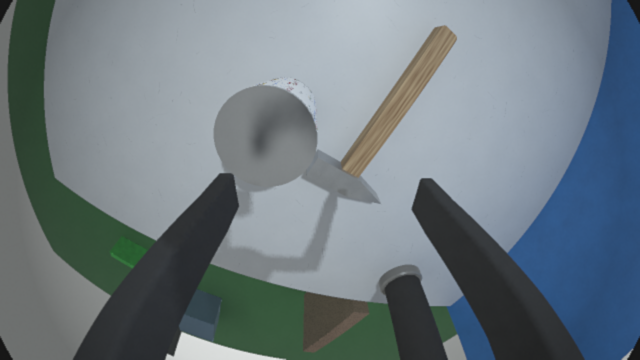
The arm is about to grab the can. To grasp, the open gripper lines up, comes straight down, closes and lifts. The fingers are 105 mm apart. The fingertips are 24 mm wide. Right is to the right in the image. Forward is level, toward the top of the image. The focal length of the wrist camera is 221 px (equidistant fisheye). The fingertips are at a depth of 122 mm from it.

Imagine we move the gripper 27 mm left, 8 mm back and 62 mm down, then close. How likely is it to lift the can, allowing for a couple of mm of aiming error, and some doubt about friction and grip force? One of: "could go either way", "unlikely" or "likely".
could go either way
